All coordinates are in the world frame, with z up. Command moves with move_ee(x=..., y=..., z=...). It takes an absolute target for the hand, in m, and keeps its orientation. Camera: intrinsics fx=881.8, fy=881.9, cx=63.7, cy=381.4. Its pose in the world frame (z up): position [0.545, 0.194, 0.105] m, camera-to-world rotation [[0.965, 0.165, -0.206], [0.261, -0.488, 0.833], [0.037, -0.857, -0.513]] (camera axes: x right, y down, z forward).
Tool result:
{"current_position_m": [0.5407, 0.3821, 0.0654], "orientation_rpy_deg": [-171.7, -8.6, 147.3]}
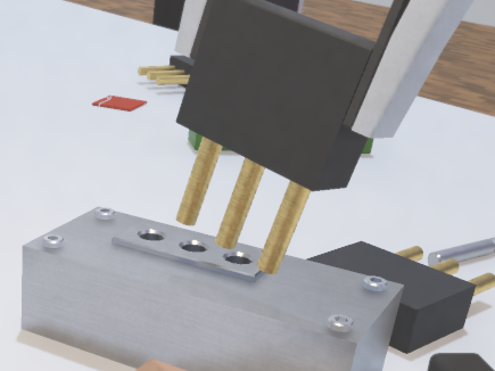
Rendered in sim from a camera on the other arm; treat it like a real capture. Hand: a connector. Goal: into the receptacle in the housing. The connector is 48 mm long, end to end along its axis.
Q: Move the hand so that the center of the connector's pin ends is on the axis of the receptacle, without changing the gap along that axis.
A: move_ee(x=0.5321, y=0.4024, z=0.0654)
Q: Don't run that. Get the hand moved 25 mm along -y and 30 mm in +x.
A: move_ee(x=0.5707, y=0.3571, z=0.0654)
